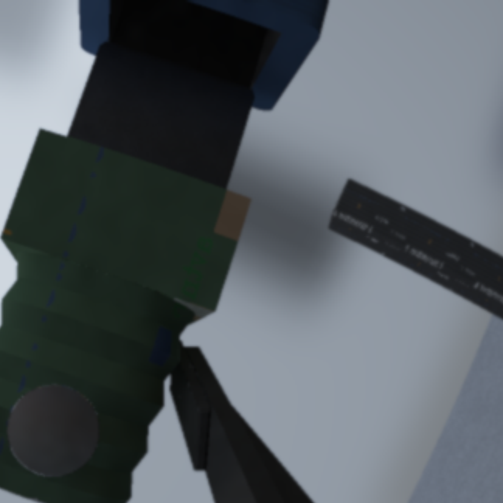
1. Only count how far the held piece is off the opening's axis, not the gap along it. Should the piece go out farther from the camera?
No
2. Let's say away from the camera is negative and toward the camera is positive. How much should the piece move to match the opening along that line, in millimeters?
+8 mm
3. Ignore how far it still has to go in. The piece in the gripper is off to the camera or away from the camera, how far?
Away from the camera, 8 mm.
